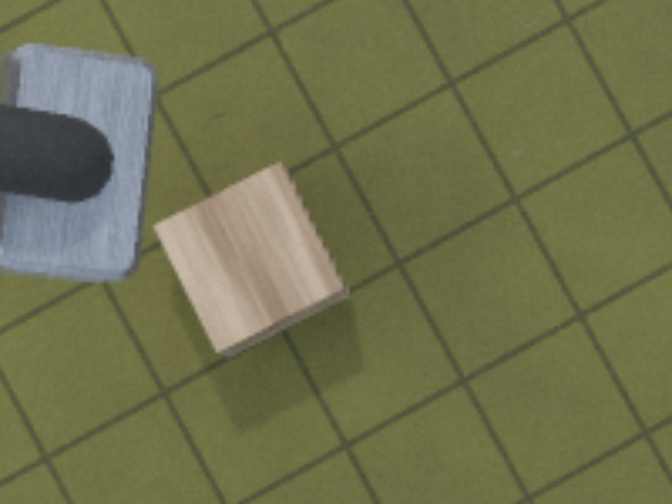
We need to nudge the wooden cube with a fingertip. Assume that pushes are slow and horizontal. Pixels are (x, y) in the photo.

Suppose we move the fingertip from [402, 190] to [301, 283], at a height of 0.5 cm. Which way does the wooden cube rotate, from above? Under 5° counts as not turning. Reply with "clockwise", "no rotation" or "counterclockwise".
clockwise
